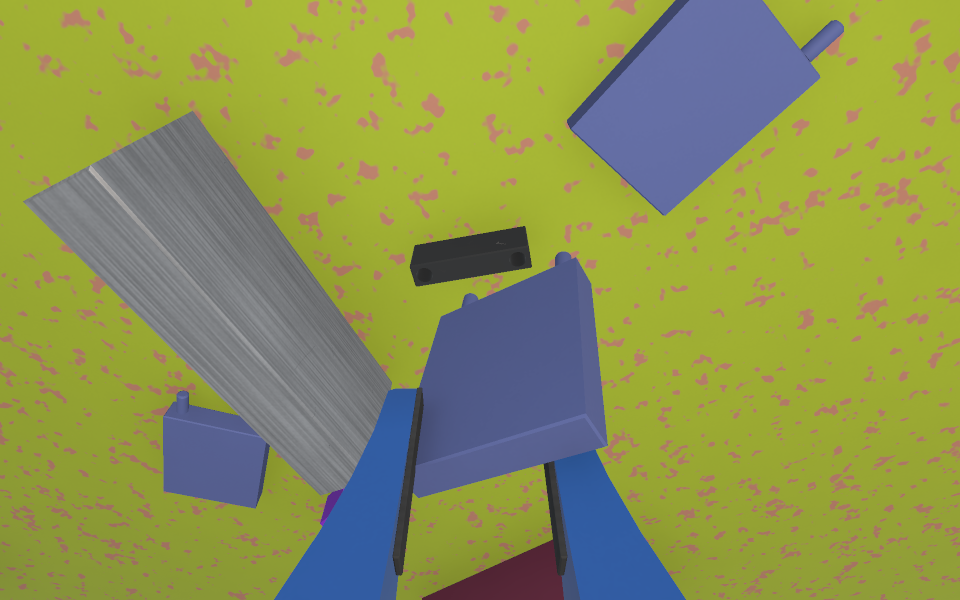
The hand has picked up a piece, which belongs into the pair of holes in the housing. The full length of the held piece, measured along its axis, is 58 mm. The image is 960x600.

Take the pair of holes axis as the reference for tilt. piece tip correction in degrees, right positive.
-7

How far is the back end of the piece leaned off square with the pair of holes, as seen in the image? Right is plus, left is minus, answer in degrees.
-7°

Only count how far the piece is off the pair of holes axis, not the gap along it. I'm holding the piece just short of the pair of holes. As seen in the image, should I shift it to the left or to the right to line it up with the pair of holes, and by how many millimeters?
To the left, 12.1 mm

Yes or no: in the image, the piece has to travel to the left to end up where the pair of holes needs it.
Yes

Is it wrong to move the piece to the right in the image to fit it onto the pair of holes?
Yes

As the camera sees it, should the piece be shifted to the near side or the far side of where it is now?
the far side

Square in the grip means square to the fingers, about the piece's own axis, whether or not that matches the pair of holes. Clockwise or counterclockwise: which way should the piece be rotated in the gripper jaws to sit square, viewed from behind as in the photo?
Clockwise

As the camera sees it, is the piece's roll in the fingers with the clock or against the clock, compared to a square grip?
against the clock

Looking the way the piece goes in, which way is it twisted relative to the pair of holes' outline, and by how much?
Counterclockwise, 21°
